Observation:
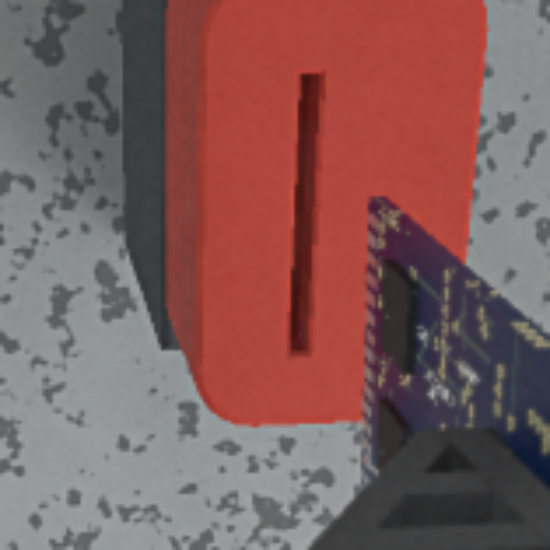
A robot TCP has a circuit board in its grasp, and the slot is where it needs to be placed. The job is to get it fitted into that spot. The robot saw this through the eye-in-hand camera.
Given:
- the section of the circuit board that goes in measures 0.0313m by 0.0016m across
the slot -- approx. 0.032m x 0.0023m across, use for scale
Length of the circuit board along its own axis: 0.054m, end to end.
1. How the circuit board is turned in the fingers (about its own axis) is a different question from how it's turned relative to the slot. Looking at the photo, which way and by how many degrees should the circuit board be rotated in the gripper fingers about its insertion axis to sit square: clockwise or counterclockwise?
clockwise, 2°
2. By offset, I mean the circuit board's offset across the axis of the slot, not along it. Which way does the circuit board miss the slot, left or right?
right
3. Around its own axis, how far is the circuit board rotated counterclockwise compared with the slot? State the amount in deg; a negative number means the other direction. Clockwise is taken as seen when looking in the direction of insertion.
2
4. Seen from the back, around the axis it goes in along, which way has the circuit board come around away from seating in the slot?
Counterclockwise
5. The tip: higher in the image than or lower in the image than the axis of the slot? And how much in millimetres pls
9 mm lower
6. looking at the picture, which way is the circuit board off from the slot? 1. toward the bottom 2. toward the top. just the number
1
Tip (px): (371, 344)
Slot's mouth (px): (304, 220)
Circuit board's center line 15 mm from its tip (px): (411, 394)
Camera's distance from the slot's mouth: 17.3 cm
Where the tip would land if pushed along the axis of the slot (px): (333, 293)
